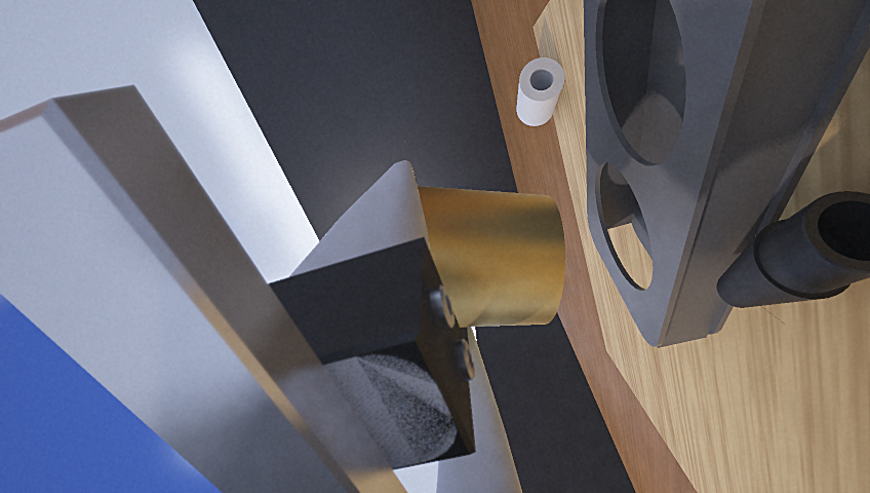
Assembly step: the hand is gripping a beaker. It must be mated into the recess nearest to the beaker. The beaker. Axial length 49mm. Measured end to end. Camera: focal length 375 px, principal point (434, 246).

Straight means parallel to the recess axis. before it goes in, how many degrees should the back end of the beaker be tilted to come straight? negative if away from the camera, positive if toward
-12°
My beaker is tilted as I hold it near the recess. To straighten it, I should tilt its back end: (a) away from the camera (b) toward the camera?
a
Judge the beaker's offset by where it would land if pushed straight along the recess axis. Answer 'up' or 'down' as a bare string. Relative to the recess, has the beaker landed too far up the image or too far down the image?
down
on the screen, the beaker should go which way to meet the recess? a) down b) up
b
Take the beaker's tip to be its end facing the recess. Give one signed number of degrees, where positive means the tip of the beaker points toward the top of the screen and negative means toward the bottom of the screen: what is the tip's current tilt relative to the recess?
-16
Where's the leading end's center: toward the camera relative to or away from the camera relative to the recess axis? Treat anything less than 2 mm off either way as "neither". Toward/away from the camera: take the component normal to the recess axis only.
Toward
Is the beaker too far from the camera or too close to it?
Too close to the camera, by 12.5 mm.
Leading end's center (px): (542, 259)
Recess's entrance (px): (620, 226)
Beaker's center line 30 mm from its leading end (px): (457, 257)
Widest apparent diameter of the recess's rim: 133 px
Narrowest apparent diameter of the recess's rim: 43 px
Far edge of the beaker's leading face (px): (526, 259)
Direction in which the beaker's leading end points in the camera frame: [1.00, 0.02, 0.01]
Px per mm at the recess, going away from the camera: 0.8
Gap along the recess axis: 31.6 mm
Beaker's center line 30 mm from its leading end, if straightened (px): (461, 281)
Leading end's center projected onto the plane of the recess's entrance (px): (634, 234)
